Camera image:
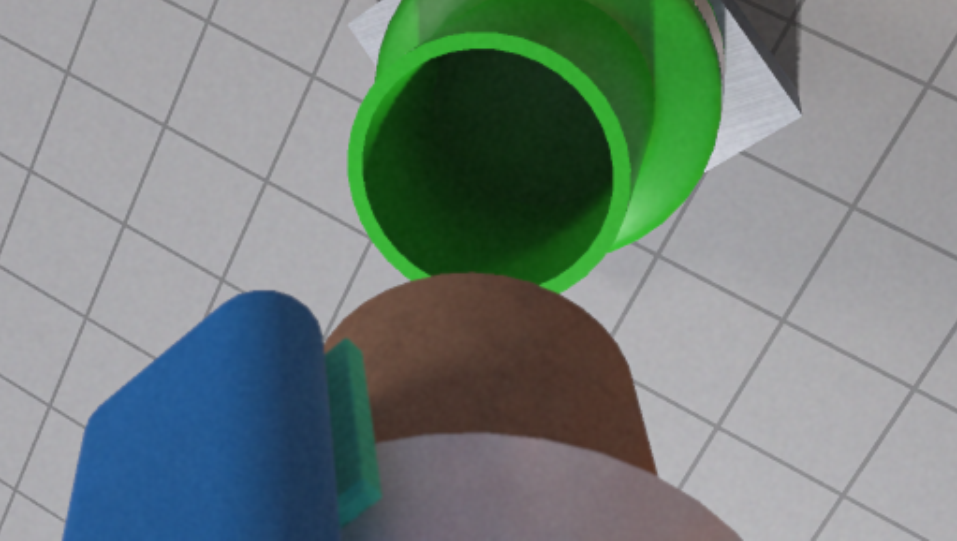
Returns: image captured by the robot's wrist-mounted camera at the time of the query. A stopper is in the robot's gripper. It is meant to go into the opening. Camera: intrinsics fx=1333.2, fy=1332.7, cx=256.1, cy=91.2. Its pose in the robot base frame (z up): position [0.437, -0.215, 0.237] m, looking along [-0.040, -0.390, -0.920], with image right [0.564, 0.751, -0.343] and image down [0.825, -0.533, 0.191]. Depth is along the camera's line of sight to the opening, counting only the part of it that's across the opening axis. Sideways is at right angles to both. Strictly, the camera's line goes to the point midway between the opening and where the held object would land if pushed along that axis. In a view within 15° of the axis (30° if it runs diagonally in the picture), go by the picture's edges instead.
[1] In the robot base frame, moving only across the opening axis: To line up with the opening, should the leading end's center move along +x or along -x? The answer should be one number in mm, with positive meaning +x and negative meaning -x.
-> -11
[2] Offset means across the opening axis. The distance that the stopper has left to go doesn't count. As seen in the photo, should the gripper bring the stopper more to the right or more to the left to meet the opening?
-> It should bring it more to the left.
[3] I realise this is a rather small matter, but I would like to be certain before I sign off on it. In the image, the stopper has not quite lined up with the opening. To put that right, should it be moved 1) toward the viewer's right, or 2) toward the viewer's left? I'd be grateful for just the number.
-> 2
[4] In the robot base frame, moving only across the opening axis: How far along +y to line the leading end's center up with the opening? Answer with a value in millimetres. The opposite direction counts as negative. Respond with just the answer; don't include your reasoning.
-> -1
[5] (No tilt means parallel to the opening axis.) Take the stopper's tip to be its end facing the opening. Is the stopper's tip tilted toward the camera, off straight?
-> Yes.
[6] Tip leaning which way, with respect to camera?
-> Toward the camera.
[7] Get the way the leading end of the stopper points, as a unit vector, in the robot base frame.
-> [-0.34, -0.01, -0.94]
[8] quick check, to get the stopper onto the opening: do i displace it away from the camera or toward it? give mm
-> toward the camera, 4 mm
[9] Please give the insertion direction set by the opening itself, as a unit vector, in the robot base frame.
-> [0.00, 0.00, -1.00]
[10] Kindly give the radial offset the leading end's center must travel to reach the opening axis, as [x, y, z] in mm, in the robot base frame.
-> [-11.1, -0.8, 0.0]
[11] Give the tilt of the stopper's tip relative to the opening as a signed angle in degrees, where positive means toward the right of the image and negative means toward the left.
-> -18°
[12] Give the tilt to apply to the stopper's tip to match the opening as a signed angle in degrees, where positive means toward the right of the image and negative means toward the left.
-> +18°
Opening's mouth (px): [483, 172]
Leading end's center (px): [470, 406]
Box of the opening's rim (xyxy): [362, 48, 613, 291]
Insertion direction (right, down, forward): [0.34, -0.19, 0.92]
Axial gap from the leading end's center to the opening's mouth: 44 mm
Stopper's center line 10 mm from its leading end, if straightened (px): [444, 458]
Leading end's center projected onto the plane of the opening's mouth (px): [544, 249]
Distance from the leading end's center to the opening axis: 11 mm
